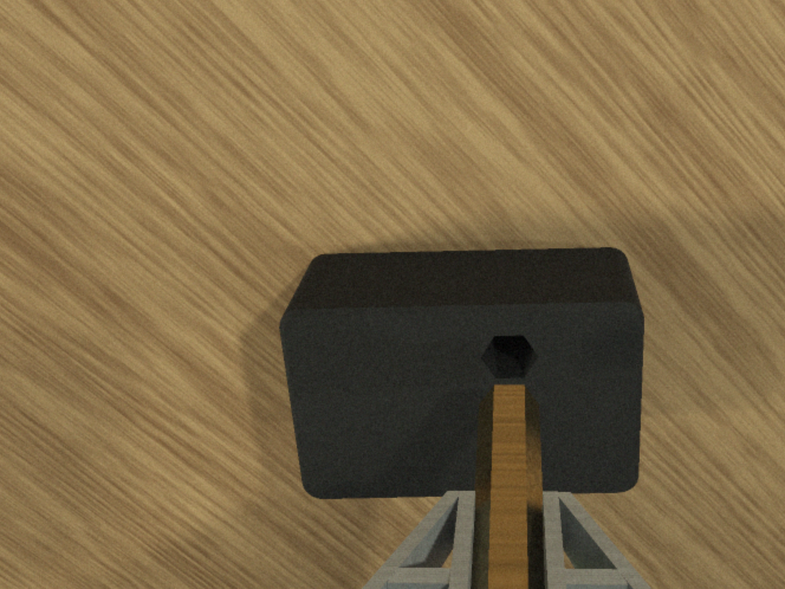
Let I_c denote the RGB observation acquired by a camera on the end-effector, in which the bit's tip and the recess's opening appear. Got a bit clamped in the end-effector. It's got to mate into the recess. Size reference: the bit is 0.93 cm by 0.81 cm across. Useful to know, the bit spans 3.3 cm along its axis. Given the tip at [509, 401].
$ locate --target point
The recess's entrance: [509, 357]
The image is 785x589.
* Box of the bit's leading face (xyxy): [484, 385, 533, 417]
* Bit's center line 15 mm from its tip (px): [508, 485]
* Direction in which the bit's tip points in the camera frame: [-0.01, -0.47, 0.89]
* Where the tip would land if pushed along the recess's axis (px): [509, 364]
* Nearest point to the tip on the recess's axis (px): [509, 393]

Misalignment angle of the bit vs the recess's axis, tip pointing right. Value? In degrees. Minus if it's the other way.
0

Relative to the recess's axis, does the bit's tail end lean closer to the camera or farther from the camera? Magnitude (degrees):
8° farther

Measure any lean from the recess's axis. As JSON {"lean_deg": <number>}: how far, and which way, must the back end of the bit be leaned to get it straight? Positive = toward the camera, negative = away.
{"lean_deg": 8}

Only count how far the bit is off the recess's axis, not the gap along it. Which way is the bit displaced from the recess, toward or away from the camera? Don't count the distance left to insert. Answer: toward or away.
away

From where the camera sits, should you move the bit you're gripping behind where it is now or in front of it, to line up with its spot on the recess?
In front

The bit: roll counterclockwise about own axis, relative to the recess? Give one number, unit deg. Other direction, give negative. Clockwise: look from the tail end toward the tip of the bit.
-2

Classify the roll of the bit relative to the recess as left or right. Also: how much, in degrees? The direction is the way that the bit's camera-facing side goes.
2° right
